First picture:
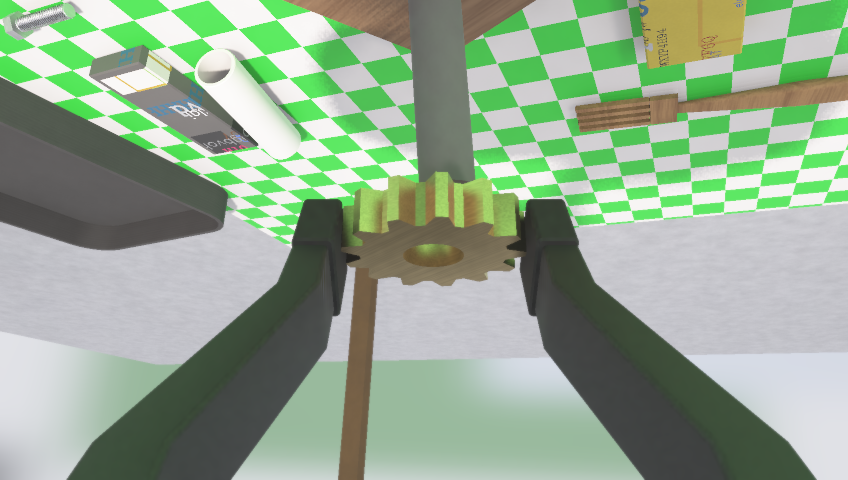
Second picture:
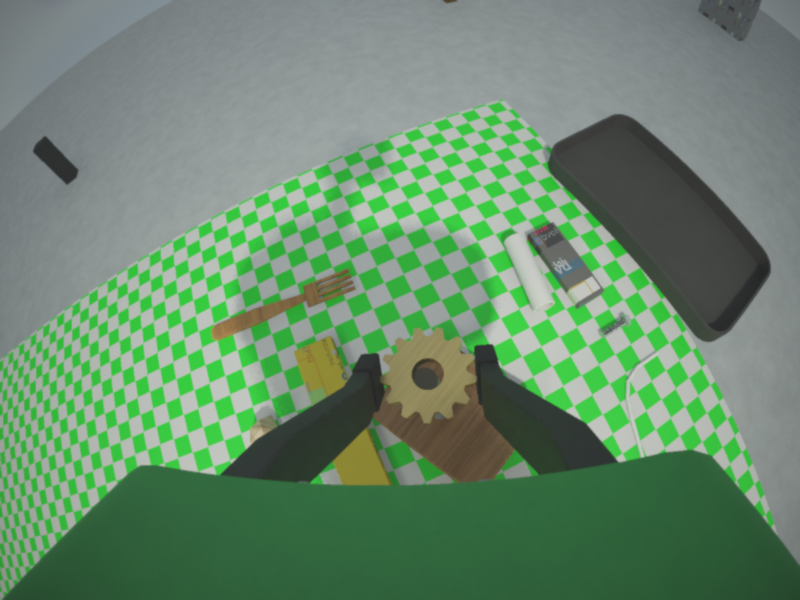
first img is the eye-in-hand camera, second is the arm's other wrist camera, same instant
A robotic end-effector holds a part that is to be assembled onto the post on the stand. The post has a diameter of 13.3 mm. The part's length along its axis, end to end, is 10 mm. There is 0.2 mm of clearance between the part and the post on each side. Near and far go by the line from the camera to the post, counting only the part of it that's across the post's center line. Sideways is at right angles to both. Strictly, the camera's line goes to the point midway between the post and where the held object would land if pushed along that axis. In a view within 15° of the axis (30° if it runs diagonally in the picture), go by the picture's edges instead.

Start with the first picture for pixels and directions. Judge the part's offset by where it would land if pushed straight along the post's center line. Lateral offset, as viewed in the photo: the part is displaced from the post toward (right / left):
Left
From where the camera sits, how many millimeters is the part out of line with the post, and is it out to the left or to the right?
3.8 mm, to the left
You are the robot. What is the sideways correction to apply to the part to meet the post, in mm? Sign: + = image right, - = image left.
+3.8 mm
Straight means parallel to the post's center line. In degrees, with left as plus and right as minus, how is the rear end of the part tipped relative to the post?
+3°
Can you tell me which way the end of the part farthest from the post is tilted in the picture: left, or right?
Left
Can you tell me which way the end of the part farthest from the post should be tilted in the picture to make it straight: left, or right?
Right
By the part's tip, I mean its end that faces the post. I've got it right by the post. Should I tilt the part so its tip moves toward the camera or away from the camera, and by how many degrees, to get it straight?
Tip toward the camera, 9°
